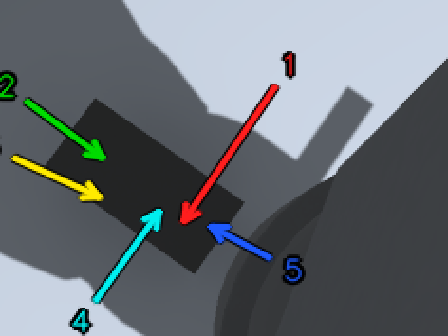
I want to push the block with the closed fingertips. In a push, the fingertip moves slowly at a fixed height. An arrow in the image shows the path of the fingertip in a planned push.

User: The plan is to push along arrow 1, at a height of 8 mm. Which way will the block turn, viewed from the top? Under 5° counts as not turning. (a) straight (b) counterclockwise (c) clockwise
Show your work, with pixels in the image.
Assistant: The push goes from [274, 87] to [183, 221].
In the image, it goes mostly down.
The center of mass is at [148, 190].
The push's line passes right of the center of mass.
Pushing down, right of the center of mass, turns it clockwise.
Answer: c
